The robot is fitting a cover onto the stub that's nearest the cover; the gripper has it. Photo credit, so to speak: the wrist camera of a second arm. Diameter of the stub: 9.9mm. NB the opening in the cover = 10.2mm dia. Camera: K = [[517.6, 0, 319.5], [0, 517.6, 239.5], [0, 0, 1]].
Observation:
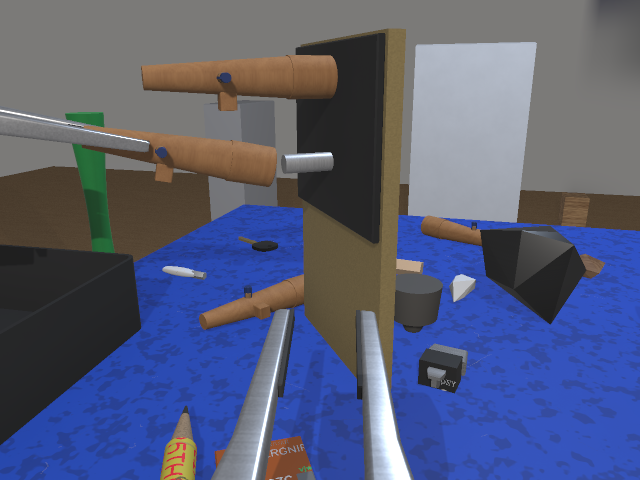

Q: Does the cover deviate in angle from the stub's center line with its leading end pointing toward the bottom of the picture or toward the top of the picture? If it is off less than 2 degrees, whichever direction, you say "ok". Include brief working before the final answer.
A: Leading end at [271, 167]
50 mm back along its center line: [174, 151]
If it were straight, that would be at [174, 173]
The difference has a component of 22.2 px toward the top of the picture
At about 2.04 px/mm, that's 22.2 / 2.04 = 10.9 mm
Its back end leans asin(10.9 / 50) = 13° that way, so its leading end points toward the bottom of the picture
Final answer: down
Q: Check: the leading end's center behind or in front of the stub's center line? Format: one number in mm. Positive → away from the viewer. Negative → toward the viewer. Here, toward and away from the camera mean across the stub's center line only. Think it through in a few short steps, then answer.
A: Leading end at [271, 167], stub at [283, 164]
Gap along the axis ≈ 4.8 mm
Pushed straight on, it lands at [280, 166]
Its miss has a component of 3.9 px away from the viewer
Scale that way ≈ 0.54 px/mm
Offset = 3.9 / 0.54 = 7.2 mm
Final answer: 7.2
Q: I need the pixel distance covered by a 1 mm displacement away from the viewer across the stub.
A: 0.6
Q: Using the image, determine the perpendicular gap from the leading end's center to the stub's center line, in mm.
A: 7.3 mm
